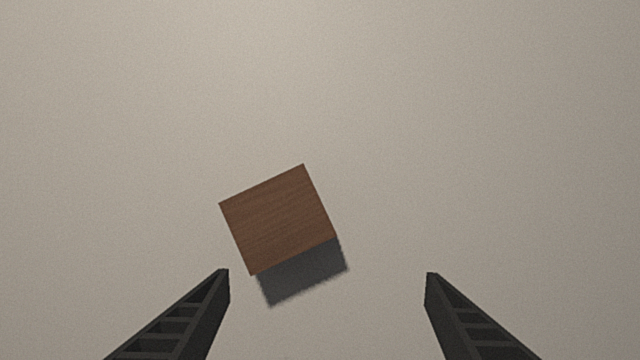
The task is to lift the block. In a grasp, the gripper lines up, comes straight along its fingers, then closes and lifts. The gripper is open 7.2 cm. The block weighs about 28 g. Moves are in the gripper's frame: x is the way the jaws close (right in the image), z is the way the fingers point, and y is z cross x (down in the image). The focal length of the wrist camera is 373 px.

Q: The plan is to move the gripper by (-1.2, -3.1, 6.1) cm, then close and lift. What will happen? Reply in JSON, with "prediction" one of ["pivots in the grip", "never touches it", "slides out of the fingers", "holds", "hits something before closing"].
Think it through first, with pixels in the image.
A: Open fingertips: (234, 166) and (376, 167)
Their height above the table: 2.2 cm
Way in: clear.
The fingers overlap it by 0.7 cm from their tips.
They meet a corner or a slope.
That's too steep for friction to hold.
Answer: {"prediction": "slides out of the fingers"}

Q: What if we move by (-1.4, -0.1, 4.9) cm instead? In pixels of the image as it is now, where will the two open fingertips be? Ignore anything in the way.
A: (226, 231) and (372, 234)

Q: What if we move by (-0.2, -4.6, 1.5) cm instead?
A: (227, 156) and (419, 158)
